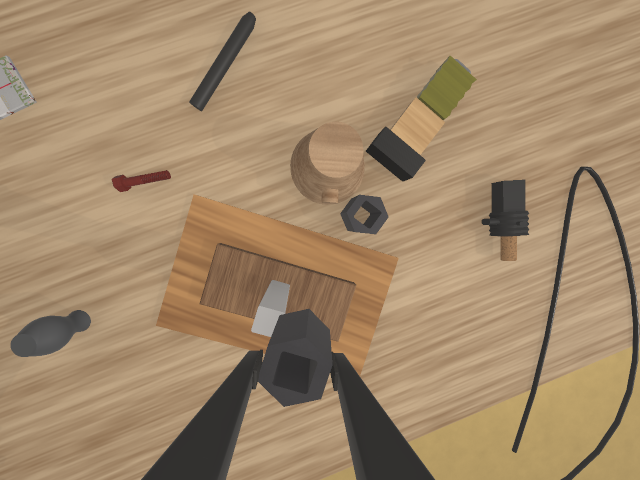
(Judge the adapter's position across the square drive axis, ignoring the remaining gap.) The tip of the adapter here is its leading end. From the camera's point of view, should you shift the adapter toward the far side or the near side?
The near side
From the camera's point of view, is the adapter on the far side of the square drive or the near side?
The far side
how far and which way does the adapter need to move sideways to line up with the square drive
15 mm left
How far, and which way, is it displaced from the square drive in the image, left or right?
15 mm right
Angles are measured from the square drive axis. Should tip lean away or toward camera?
away
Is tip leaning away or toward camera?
toward
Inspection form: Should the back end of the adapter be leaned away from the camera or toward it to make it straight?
The back end should be leaned 3° toward the camera.
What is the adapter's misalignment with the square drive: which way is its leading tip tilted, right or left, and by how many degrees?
Right, 4 degrees
